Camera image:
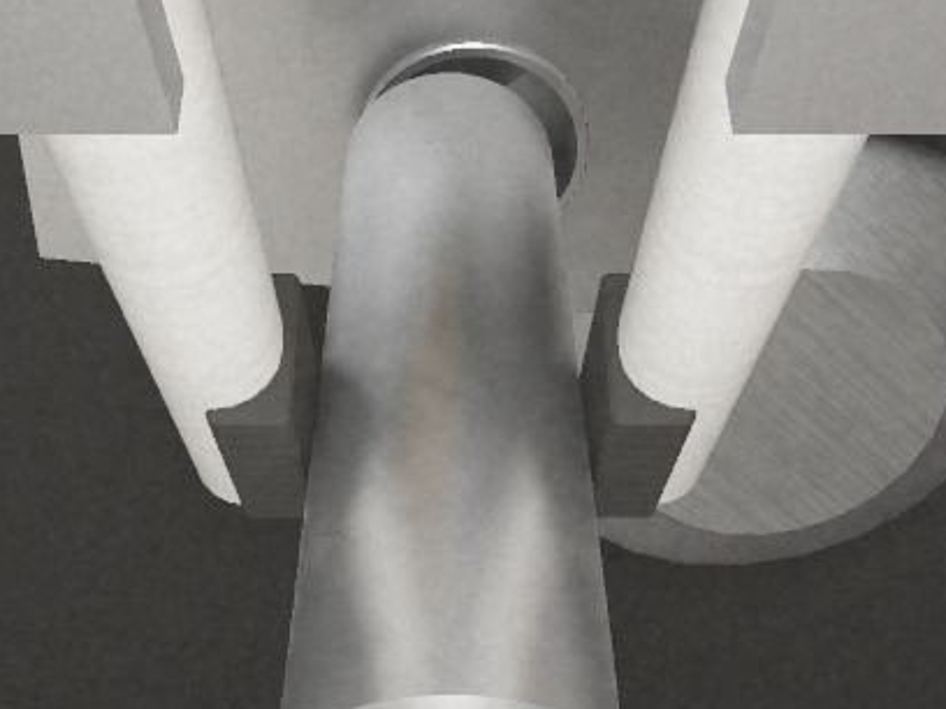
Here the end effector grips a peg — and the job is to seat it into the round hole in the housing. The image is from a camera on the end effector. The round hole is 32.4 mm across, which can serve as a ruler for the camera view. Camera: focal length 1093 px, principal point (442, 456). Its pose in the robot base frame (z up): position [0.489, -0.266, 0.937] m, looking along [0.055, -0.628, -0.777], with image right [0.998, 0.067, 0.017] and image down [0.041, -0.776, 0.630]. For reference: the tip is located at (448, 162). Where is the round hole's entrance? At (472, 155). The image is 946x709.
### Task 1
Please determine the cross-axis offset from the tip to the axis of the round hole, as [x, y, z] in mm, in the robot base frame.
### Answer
[3.7, -0.1, 0.0]
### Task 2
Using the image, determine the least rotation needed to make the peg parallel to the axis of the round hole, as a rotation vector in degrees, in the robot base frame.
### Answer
[0, 0, 0]
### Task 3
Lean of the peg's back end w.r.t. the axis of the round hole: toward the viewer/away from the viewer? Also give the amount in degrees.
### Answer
0°
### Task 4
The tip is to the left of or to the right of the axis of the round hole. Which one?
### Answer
left
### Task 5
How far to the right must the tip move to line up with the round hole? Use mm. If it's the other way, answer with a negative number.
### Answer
+3.7
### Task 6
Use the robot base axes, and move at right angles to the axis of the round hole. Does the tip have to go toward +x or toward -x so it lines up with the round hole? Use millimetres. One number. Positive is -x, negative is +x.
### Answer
-3.7
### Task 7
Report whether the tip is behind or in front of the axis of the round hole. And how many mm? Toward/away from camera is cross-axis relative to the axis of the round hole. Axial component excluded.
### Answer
0.5 mm in front
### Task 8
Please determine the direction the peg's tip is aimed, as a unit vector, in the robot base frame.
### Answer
[0.01, 0.14, -0.99]
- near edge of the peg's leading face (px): (446, 79)
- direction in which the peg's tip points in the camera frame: [0.00, -0.73, 0.68]
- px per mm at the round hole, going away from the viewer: 5.7
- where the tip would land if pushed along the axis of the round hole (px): (448, 153)
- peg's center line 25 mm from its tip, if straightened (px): (449, 261)
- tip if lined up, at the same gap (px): (472, 164)
